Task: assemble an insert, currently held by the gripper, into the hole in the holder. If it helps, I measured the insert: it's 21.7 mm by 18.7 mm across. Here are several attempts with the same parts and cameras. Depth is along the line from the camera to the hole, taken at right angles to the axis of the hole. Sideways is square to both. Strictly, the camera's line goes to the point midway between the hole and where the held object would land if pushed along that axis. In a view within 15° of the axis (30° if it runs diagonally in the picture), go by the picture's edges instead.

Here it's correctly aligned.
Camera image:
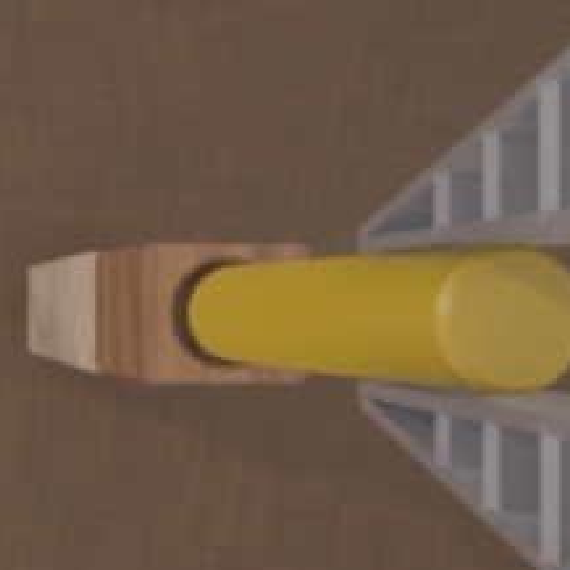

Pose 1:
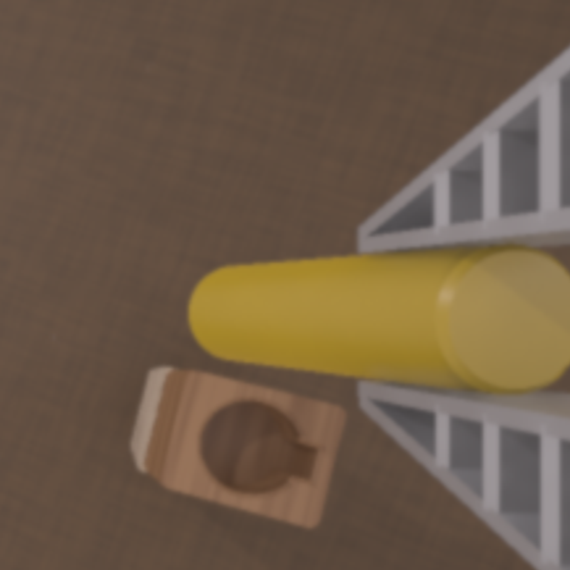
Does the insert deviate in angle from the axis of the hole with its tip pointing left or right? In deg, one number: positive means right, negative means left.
-14.7
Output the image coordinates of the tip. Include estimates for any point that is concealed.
[232, 313]
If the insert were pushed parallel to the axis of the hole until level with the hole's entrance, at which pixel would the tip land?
[202, 319]

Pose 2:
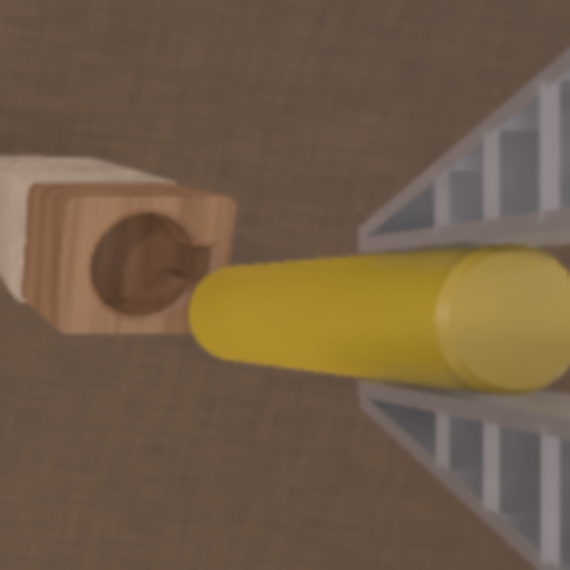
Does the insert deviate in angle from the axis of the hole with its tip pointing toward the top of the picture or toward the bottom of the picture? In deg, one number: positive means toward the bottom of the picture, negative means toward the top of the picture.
+12.4
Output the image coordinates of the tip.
[232, 313]
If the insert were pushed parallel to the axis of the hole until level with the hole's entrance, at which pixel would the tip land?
[224, 309]

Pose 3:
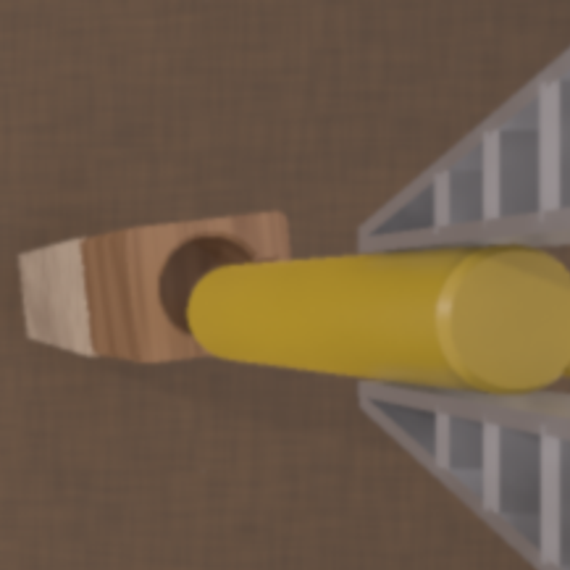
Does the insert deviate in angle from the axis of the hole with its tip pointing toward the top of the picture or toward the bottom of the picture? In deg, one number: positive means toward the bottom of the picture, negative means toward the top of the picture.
-0.1
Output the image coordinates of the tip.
[231, 312]
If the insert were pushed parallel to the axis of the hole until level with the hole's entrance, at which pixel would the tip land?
[218, 312]
